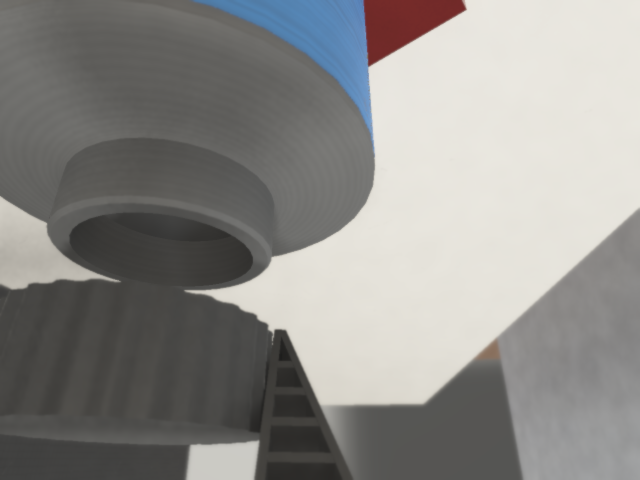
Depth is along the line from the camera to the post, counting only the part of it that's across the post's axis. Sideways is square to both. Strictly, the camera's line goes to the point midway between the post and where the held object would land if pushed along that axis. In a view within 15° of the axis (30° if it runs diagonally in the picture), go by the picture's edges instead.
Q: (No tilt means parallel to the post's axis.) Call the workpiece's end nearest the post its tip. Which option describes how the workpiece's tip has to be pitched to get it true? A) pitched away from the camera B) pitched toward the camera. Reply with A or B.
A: B

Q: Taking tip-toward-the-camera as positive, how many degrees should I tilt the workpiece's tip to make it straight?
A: 2 degrees

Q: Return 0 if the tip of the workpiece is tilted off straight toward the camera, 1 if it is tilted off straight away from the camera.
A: 1

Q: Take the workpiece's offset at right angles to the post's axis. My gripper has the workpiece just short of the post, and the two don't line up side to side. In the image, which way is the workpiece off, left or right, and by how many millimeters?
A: Left, 1.3 mm

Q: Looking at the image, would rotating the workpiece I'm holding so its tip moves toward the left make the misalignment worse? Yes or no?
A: No

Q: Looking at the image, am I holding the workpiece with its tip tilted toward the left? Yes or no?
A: No

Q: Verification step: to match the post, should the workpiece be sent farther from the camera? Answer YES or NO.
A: NO

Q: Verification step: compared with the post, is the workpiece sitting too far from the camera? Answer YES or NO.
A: YES
